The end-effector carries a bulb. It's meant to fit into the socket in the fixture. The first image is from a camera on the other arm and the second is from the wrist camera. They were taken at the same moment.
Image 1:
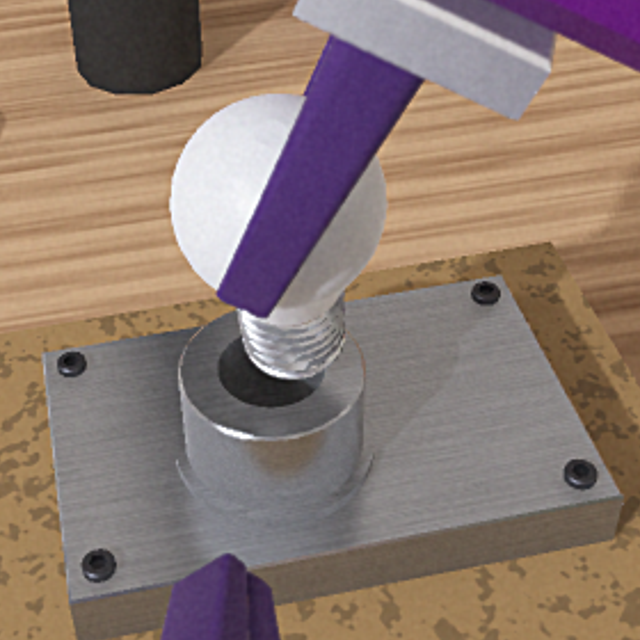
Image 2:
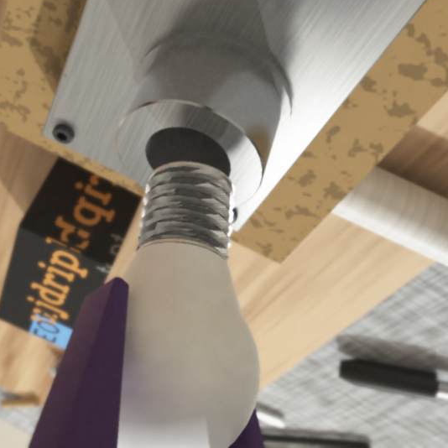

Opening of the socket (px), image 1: (271, 366)
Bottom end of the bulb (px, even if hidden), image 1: (294, 336)
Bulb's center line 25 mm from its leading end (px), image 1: (283, 246)
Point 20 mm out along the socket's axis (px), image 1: (268, 278)
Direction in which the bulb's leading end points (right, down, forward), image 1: [0.11, 0.58, 0.81]
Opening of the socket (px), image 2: (187, 160)
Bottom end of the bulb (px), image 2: (191, 184)
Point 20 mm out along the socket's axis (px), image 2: (157, 235)
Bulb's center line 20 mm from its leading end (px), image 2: (179, 280)
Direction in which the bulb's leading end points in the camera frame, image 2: [0.12, -0.81, 0.57]
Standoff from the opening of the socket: 8 mm
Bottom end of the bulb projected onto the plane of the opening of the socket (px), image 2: (202, 154)
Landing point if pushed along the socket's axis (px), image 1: (294, 371)

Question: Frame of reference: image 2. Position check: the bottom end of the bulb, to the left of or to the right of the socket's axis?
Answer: Right

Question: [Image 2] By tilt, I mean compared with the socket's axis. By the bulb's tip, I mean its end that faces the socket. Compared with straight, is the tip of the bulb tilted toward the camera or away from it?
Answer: The tip is tilted 8° toward the camera.

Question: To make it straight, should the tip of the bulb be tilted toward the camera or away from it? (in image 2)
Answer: The tip should be tilted 8° away from the camera.

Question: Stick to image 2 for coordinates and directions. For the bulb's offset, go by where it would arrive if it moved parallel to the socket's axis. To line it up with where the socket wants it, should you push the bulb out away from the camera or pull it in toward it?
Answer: Push out

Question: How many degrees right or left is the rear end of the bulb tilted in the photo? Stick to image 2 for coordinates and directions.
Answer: 12° right.

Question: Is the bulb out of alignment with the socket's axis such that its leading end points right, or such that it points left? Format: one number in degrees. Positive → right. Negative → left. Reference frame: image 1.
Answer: 3

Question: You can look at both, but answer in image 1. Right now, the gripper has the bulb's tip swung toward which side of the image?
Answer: Right

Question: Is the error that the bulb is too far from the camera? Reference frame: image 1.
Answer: No

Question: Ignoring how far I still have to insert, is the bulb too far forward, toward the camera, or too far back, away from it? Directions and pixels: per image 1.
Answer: It's too far forward.
